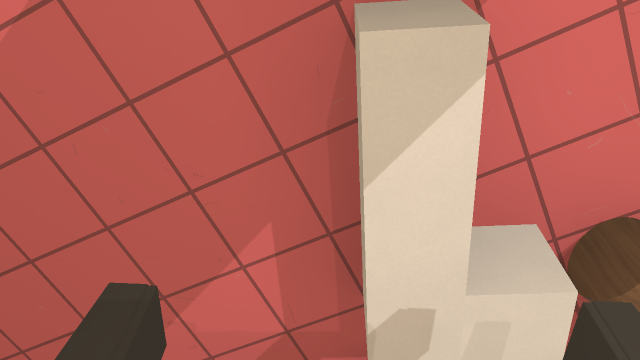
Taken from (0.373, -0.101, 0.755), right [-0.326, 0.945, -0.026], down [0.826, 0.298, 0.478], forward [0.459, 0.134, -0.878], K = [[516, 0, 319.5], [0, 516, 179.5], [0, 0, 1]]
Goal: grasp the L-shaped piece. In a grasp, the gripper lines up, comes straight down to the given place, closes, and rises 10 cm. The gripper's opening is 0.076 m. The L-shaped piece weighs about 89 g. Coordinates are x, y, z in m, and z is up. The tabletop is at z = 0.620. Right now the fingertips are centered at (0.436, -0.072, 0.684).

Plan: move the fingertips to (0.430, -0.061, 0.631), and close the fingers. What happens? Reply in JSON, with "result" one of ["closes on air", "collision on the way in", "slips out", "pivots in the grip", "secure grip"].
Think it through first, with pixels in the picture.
Open fingertips: (262, 174) and (540, 184)
Their height above the table: 0.011 m
Way in: clear.
The fingers overlap it by 0.020 m from their tips.
Width at the pads: 0.026 m
Once gripped, the pads press on it head-on.
Weight: about 89 g
Center of mass: (432, 219), 0.012 m horizontally from the middle of where it's gripped
The pads can hold that.
Answer: {"result": "secure grip"}

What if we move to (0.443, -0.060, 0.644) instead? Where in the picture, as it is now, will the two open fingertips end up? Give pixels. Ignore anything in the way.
(247, 239) and (537, 250)

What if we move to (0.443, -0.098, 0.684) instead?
(21, 304) and (430, 320)

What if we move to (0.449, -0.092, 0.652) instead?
(112, 239) and (419, 251)

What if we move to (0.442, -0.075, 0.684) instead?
(143, 333) and (542, 348)

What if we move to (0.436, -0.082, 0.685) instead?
(104, 306) and (524, 323)

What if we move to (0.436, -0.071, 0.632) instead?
(221, 183) and (499, 193)
